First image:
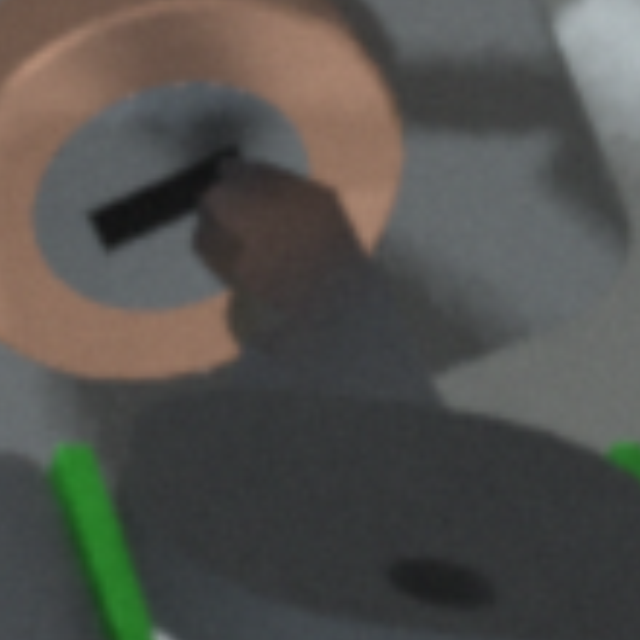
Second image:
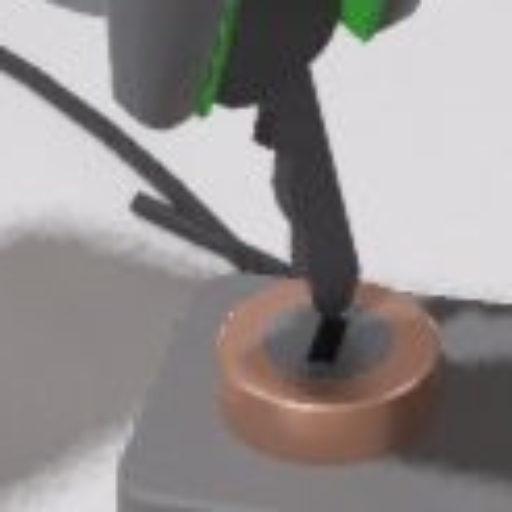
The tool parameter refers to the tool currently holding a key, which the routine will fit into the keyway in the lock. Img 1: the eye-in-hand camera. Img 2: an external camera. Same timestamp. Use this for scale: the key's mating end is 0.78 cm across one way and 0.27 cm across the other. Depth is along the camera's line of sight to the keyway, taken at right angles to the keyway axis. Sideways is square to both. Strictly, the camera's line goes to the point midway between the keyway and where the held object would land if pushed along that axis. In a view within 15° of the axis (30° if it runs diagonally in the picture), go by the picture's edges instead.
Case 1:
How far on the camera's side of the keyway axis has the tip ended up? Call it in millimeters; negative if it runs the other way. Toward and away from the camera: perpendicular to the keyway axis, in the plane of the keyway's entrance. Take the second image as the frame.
-3.1
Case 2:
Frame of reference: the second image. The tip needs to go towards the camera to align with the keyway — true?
yes
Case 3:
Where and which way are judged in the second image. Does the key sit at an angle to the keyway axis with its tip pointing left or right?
right
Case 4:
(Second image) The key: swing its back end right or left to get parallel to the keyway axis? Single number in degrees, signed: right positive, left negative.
11
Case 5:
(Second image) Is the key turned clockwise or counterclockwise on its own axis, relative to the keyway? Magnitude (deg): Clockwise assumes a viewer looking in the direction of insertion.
clockwise, 33°
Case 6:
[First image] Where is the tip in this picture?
(236,182)
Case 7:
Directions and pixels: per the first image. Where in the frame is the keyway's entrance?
(170,199)
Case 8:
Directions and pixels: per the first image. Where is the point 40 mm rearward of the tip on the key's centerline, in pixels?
(400,555)
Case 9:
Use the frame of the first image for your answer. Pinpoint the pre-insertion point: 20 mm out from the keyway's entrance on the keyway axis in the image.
(284,413)
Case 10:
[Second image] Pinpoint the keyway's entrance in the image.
(328,339)
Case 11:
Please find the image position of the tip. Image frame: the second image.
(332,310)
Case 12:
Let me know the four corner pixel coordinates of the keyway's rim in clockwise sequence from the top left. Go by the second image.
(322,315), (350,318), (333,364), (305,361)
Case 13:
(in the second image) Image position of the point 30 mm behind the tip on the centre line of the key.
(271,72)
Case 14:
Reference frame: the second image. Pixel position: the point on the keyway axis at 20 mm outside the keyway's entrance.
(325,178)
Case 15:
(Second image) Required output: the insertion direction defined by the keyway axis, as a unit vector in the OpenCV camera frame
[0.01, 0.90, 0.44]
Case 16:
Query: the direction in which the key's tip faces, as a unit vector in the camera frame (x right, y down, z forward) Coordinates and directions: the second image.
[0.20, 0.88, 0.44]
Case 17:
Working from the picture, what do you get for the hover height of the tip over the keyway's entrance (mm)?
1.5 mm
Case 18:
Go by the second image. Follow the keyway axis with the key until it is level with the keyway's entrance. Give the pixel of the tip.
(332,321)
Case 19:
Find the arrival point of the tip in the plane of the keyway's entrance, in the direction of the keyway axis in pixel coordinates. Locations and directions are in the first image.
(228,168)
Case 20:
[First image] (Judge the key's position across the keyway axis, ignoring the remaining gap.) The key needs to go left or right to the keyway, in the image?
Left
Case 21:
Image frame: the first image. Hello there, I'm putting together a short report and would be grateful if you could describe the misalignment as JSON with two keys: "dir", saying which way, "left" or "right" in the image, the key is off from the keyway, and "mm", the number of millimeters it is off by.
{"dir": "right", "mm": 3.1}
